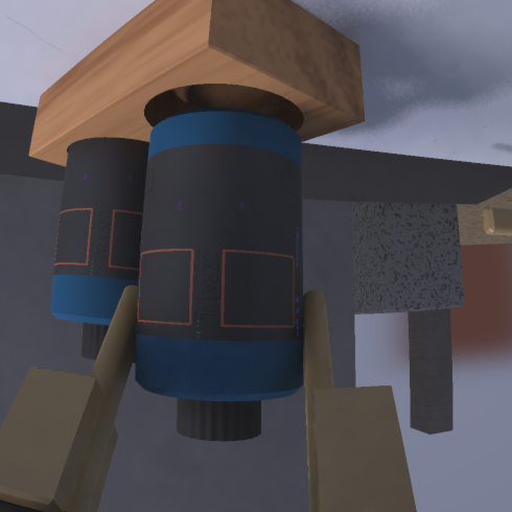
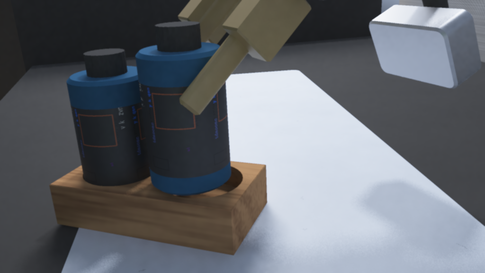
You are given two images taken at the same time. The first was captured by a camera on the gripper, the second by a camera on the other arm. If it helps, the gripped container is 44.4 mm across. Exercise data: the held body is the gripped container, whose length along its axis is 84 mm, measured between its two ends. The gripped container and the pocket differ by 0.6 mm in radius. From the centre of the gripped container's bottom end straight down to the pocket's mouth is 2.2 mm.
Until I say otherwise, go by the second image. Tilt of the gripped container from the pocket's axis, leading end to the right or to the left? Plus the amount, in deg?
0°
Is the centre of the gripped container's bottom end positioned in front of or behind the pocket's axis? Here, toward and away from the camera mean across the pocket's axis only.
In front
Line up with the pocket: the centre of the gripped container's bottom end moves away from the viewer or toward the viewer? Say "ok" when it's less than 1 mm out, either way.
Away
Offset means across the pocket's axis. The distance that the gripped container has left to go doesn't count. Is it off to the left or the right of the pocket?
left
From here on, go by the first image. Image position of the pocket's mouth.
(223, 120)
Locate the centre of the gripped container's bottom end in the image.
(226, 135)
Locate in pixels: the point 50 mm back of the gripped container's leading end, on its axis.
(220, 308)
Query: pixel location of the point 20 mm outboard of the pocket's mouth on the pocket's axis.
(220, 188)
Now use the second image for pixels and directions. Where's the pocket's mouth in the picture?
(202, 179)
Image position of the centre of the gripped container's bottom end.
(191, 178)
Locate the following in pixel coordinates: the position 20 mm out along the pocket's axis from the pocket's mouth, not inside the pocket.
(200, 146)
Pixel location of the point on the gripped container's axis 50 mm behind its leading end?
(183, 91)
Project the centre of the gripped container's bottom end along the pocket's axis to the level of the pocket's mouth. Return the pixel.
(192, 182)
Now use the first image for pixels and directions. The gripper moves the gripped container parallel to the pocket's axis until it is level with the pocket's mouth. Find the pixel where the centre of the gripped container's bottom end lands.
(226, 128)
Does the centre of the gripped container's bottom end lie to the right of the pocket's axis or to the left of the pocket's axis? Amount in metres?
Right, 0.0009 m
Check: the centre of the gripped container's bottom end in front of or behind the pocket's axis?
Behind
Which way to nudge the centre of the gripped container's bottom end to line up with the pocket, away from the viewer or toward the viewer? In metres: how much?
Toward, 0.0065 m
